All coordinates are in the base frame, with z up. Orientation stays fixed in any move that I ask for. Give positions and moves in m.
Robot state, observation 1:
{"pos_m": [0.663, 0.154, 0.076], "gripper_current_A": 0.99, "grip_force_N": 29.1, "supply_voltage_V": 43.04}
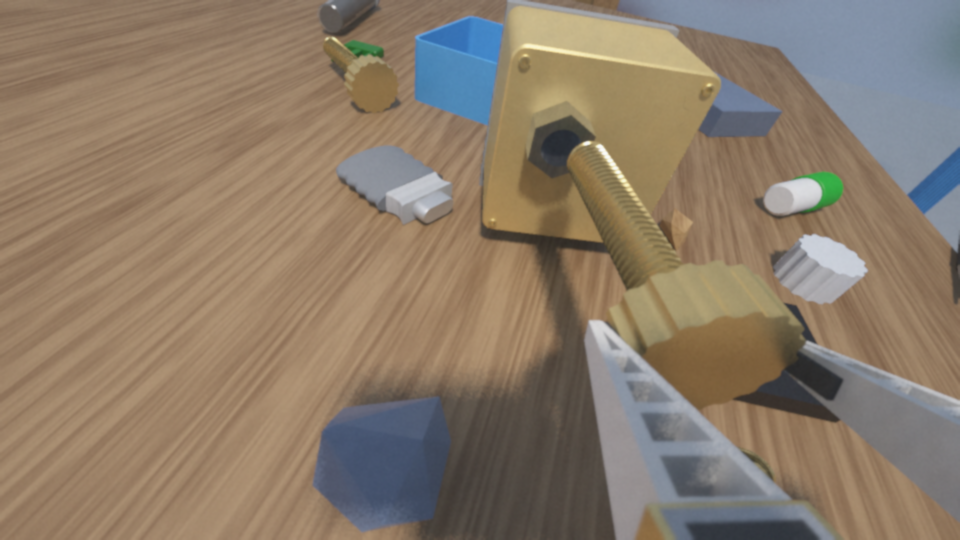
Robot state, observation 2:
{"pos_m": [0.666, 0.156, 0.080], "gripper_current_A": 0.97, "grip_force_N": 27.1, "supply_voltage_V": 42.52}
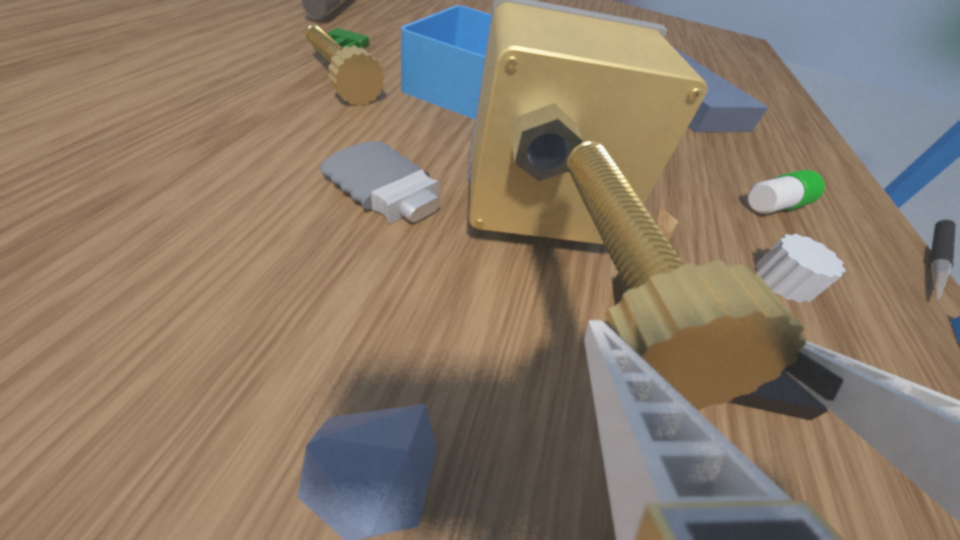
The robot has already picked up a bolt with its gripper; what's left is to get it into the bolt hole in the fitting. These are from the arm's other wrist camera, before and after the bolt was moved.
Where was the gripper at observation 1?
[0.663, 0.154, 0.076]

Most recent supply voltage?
42.52 V

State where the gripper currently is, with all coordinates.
[0.666, 0.156, 0.080]

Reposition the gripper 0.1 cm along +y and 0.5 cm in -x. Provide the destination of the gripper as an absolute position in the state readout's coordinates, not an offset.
[0.661, 0.157, 0.080]
